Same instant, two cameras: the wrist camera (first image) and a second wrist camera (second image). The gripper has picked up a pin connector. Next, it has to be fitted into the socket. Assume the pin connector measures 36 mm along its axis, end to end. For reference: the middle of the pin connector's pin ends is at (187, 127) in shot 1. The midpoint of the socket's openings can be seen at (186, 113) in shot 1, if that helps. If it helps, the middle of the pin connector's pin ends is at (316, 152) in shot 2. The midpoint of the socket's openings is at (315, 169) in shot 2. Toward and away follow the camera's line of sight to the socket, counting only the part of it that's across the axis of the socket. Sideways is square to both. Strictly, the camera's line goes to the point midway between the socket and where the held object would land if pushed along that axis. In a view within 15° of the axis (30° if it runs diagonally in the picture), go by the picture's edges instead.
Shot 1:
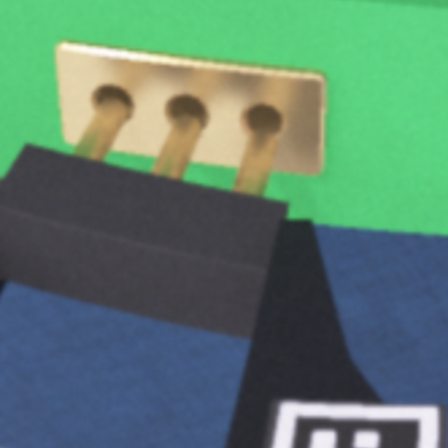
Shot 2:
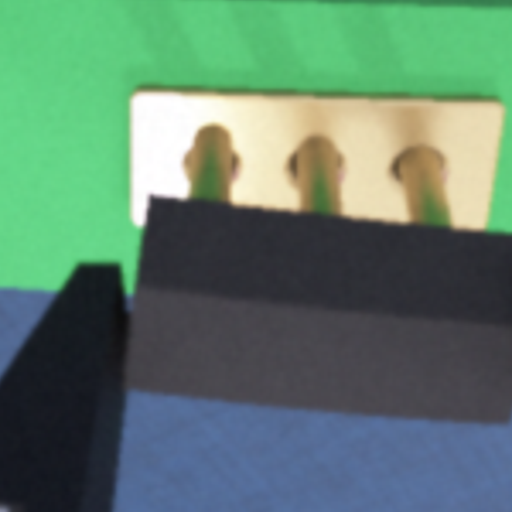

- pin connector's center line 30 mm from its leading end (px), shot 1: (136, 248)
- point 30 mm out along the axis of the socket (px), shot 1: (135, 233)
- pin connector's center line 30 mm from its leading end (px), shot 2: (328, 320)
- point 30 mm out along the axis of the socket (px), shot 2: (326, 339)
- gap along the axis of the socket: 0 mm
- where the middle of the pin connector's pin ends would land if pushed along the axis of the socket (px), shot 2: (316, 151)
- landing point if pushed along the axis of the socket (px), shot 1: (187, 127)
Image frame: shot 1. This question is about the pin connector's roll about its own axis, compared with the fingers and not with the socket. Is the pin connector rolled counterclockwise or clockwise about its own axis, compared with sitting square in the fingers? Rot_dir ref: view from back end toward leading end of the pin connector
clockwise
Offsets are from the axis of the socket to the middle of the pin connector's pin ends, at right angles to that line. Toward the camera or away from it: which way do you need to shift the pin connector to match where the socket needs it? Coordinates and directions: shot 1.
Toward
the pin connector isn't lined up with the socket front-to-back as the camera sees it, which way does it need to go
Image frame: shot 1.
forward, toward the camera
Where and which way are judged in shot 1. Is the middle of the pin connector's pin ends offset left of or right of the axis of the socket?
right
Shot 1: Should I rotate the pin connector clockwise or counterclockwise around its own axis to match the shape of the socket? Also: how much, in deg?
counterclockwise, 6 deg
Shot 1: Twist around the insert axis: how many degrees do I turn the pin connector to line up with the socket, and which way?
6°, counterclockwise
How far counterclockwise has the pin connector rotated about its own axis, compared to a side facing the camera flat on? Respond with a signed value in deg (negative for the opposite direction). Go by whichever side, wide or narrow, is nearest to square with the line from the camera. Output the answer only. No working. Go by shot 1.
15
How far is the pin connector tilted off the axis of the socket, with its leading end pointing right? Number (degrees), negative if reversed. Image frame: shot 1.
0
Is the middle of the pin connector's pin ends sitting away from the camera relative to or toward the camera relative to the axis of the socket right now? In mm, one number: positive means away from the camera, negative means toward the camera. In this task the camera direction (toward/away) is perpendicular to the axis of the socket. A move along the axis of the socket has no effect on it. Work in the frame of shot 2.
-2
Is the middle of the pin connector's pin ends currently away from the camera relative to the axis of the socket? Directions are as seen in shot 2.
no
